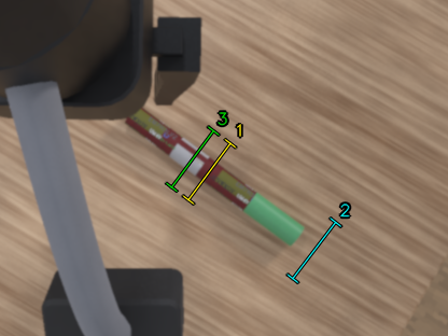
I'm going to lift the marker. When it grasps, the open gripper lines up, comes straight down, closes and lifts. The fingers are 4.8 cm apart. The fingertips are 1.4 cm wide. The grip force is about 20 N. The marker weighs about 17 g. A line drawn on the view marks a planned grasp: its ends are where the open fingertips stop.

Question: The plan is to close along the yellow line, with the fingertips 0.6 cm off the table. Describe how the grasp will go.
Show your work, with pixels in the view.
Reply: Open fingertips: (188, 199) and (230, 143)
Way in: clear.
The fingers overlap it by 1.0 cm from their tips.
Width at the pads: 1.5 cm
Once gripped, the pads press on it head-on.
Weight: about 17 g
Center of mass: (214, 175), 0.5 cm horizontally from the middle of where it's gripped
The pads can hold that.
Answer: It's held firmly, and lifts cleanly.
